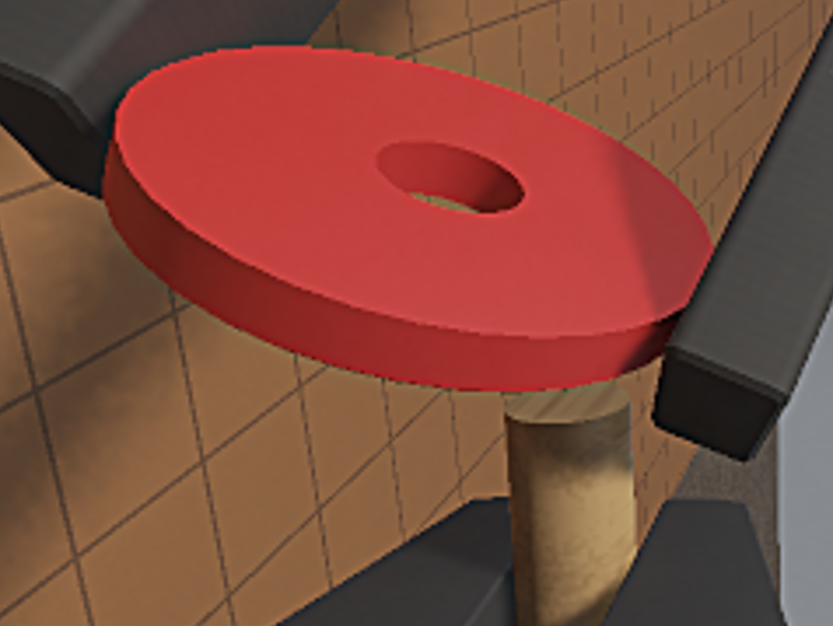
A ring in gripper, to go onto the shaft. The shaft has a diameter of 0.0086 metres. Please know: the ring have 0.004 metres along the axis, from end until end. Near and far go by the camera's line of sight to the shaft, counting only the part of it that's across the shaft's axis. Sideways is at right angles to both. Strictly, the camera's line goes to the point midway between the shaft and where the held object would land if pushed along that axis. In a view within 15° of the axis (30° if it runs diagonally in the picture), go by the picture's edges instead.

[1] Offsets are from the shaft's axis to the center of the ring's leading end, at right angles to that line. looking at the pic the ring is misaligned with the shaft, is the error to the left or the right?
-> to the left
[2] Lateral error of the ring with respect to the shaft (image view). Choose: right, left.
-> Left
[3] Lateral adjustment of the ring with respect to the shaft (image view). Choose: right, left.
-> Right
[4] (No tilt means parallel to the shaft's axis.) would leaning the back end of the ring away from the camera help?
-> yes
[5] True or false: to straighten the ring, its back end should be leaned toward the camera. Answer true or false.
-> false
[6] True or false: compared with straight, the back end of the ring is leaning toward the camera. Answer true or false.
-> true
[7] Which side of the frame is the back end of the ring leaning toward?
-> Right
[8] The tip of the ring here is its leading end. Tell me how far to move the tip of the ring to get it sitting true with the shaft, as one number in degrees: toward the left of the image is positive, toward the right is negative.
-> -18.4°
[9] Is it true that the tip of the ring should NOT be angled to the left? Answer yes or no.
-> yes
